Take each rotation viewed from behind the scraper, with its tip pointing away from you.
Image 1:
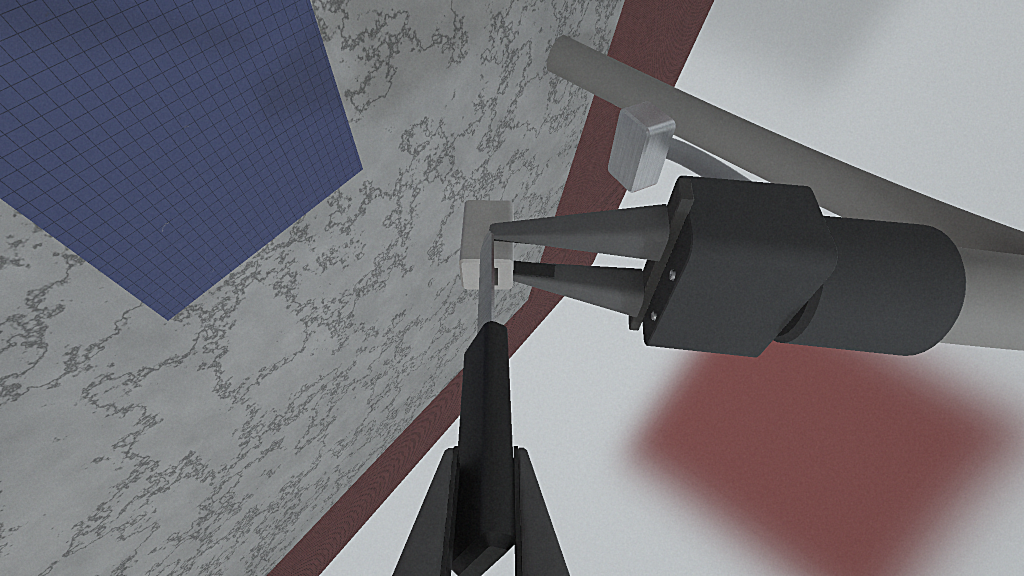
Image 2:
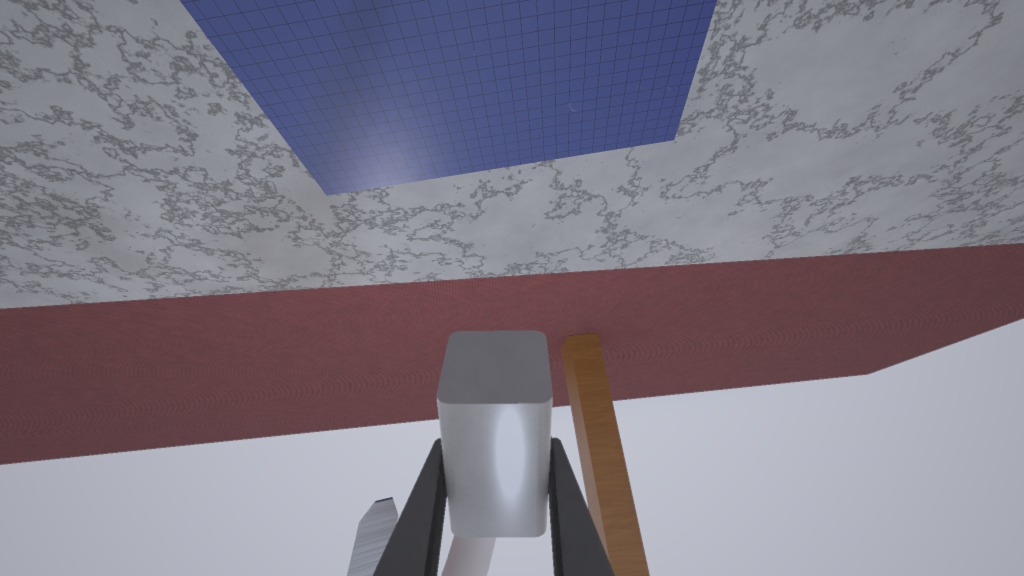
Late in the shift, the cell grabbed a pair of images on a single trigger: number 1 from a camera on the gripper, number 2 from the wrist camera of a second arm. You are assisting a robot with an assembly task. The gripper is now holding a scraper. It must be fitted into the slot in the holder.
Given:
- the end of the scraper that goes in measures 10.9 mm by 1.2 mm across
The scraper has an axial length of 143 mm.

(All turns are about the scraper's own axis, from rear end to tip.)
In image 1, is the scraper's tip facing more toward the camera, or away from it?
away
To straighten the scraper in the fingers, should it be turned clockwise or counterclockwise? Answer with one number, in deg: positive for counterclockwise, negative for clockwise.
29
